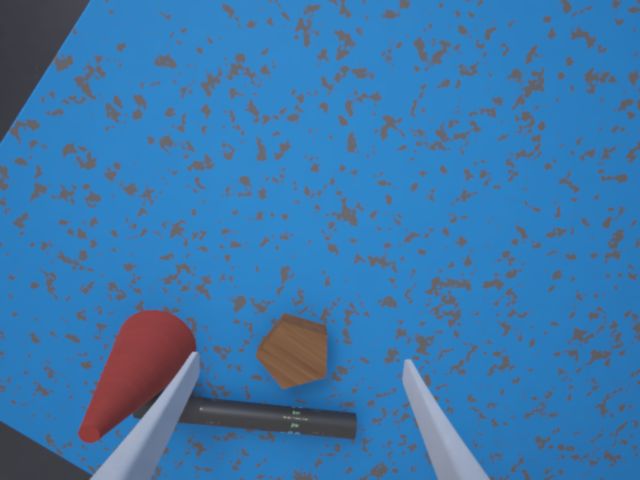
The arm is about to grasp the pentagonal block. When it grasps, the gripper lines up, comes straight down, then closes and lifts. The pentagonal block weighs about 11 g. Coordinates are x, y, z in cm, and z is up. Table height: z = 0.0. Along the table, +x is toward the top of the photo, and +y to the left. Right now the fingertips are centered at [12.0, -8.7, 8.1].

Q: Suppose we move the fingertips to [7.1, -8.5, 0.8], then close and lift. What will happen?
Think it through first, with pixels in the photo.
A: Open fingertips: [235, 366] and [368, 370]
Their height above the table: 0.8 cm
Way in: clear.
The fingers overlap it by 0.6 cm from their tips.
Width at the pads: 3.8 cm
Once gripped, the pads press on it about 20° from head-on.
Weight: about 11 g
Center of mass: [295, 350], 1.2 cm horizontally from the middle of where it's gripped
The pads can hold that.
Answer: It's held firmly, and lifts cleanly.
